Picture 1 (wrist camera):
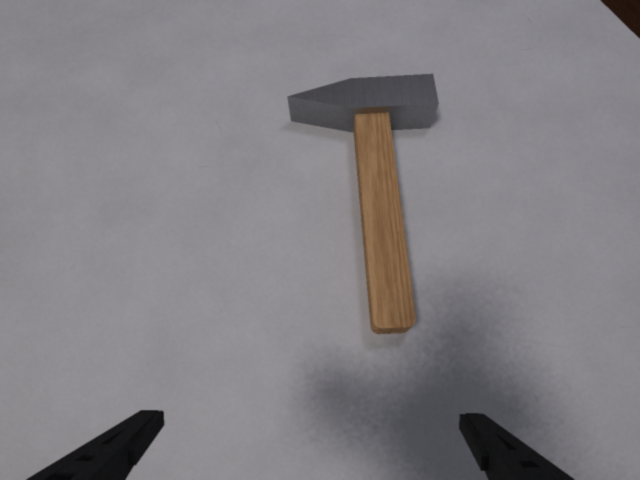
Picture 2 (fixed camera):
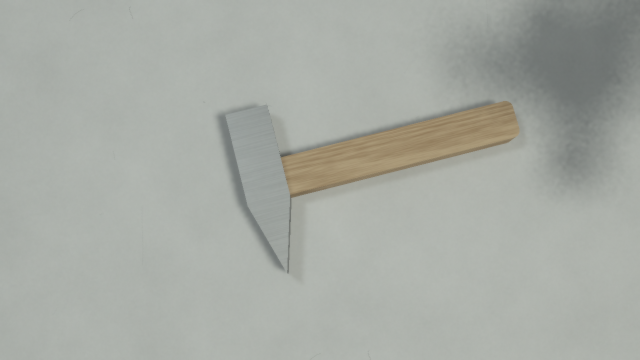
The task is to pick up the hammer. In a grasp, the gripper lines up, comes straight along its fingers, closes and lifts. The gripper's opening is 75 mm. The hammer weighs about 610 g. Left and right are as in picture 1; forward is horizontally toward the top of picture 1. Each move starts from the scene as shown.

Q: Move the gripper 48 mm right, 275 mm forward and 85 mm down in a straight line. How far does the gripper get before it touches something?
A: All the way

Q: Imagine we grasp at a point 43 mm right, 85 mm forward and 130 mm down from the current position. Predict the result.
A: The fingers miss it, and close on air.

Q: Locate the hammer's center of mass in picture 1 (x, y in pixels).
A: (374, 113)
